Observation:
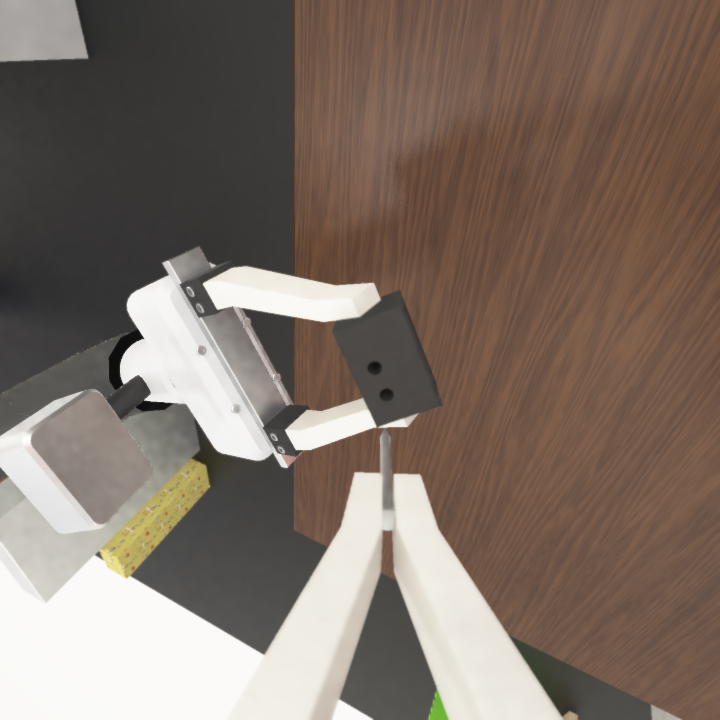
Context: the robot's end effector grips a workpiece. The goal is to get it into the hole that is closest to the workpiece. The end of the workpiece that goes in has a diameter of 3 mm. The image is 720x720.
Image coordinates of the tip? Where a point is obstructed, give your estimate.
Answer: (384, 428)
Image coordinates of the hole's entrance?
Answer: (386, 395)
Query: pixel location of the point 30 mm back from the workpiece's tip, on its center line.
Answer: (387, 502)
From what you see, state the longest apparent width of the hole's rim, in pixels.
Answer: 14 px
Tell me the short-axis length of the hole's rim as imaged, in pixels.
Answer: 13 px
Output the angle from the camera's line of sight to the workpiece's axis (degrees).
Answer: 36°
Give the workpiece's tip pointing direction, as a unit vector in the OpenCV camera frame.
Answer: [0.03, -0.46, 0.89]
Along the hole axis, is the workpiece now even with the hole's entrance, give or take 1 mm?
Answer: no
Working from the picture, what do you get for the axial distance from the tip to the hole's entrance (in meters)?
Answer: 0.0200 m
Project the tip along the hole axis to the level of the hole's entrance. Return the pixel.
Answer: (383, 397)
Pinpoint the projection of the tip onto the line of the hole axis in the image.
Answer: (388, 426)
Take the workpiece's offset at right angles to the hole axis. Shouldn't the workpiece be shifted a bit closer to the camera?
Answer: Yes
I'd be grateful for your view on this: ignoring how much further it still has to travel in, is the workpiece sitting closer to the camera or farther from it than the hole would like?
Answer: farther
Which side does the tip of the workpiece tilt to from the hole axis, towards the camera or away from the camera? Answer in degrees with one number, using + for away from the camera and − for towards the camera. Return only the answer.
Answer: -4
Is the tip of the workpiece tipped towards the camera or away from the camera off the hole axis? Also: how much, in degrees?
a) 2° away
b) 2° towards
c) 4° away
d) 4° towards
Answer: d
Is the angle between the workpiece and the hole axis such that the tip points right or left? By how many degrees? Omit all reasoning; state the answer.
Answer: 0°
